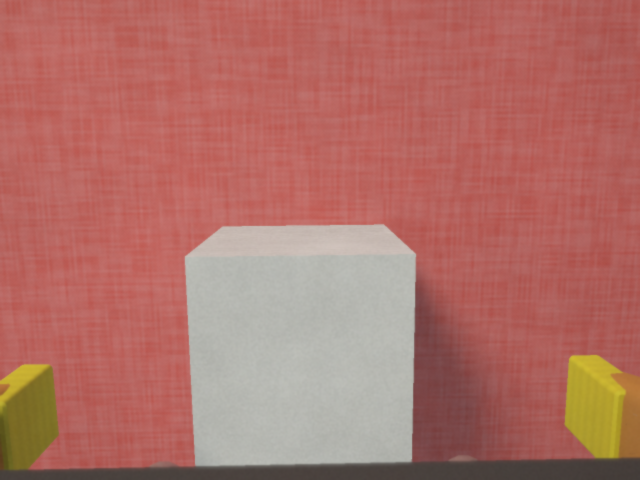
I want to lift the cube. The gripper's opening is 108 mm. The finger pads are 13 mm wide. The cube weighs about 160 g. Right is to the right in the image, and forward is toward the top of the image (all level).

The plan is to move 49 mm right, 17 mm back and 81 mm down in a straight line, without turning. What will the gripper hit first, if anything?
The cube
